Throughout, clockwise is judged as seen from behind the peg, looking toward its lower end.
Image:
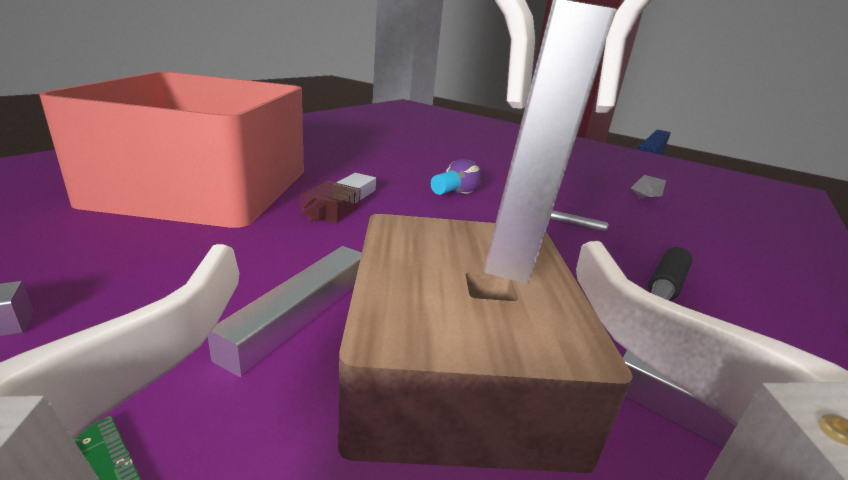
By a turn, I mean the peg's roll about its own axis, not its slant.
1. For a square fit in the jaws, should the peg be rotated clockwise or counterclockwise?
Clockwise
